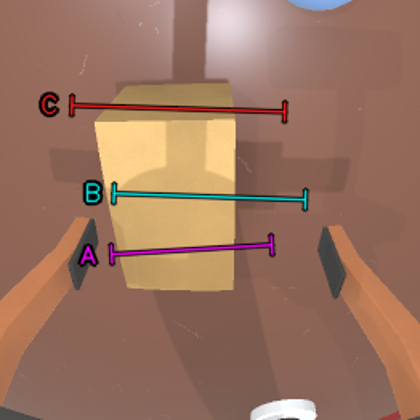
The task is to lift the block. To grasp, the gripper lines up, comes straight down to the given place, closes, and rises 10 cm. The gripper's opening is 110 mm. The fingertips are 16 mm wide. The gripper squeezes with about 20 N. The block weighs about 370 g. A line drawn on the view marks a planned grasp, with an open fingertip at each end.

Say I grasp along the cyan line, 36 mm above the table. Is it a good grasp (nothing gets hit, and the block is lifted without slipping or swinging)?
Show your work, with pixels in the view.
Open fingertips: (114, 193) and (305, 199)
Way in: clear.
The fingers overlap it by 24 mm from their tips.
Width at the pads: 63 mm
Once gripped, the pads press on it head-on.
Weight: about 370 g
Center of mass: (177, 188), 3 mm horizontally from the middle of where it's gripped
The pads can hold that.
Answer: Yes
